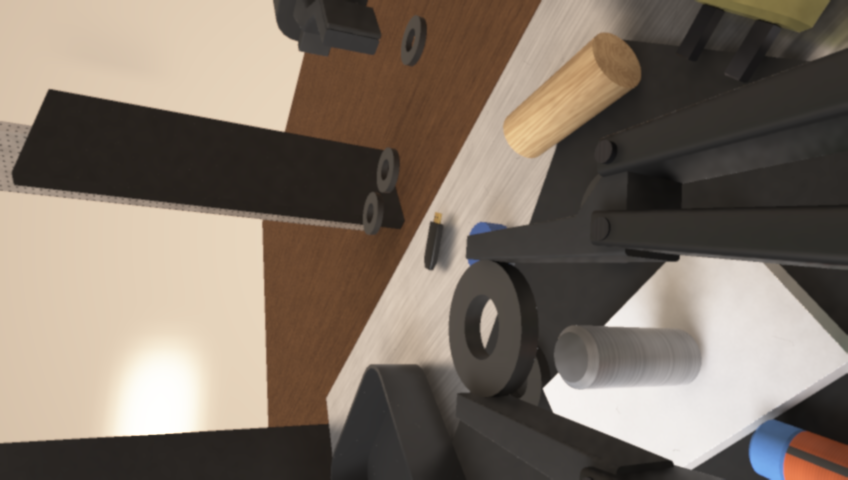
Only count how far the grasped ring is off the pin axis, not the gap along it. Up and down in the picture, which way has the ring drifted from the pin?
Up

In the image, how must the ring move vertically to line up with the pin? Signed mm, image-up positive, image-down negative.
-8.1 mm

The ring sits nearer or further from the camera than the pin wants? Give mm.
Further, 10.7 mm.

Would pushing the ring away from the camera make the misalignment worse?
Yes

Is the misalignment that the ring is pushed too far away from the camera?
Yes
